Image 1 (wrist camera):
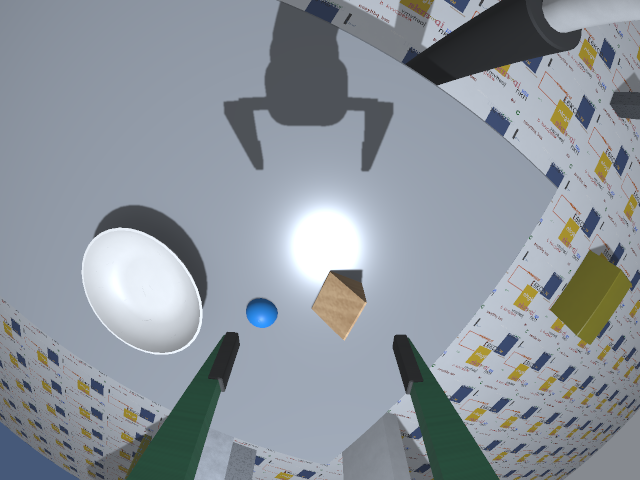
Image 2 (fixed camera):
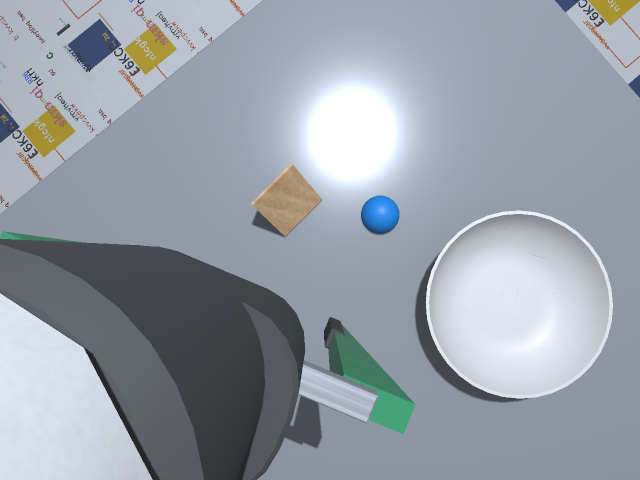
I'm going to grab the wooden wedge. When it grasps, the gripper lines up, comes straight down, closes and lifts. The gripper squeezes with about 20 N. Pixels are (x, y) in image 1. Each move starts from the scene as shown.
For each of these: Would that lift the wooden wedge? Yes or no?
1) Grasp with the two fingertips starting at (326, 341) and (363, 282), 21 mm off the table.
Yes
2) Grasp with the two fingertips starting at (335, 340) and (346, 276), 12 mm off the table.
Yes
